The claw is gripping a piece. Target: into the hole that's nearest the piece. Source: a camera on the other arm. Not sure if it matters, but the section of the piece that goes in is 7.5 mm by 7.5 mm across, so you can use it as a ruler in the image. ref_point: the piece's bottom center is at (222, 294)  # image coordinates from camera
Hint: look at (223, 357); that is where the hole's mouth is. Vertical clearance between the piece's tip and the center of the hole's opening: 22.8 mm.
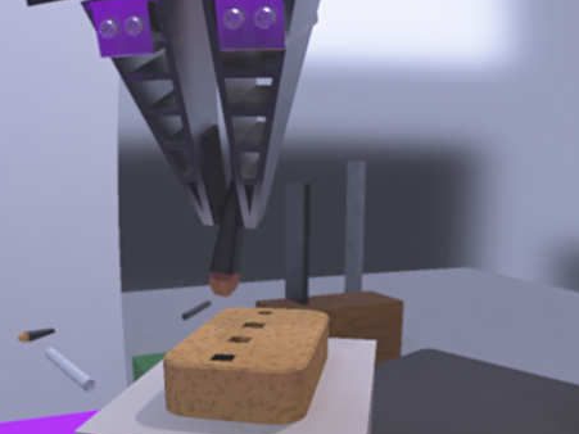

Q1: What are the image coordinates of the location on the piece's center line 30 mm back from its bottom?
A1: (235, 206)
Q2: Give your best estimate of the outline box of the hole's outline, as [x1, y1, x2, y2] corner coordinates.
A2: [209, 353, 236, 361]
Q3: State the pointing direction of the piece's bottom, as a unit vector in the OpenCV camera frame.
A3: [-0.16, 0.96, 0.22]
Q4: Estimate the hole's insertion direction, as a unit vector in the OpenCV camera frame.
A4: [-0.02, 0.97, 0.23]
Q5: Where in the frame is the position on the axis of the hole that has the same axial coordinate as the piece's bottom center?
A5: (221, 293)
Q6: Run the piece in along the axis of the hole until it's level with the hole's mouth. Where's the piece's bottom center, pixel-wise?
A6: (223, 359)
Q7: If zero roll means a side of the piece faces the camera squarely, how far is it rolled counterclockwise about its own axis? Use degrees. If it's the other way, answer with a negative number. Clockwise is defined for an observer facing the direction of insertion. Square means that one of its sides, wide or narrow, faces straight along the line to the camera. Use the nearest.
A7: -20
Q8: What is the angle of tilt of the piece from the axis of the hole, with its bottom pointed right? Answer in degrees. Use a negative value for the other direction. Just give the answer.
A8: -8
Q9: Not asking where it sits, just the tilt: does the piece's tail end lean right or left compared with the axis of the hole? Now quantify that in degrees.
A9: Right, 8°
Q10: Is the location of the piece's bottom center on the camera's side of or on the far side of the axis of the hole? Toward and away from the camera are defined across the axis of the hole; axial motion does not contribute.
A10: Camera's side
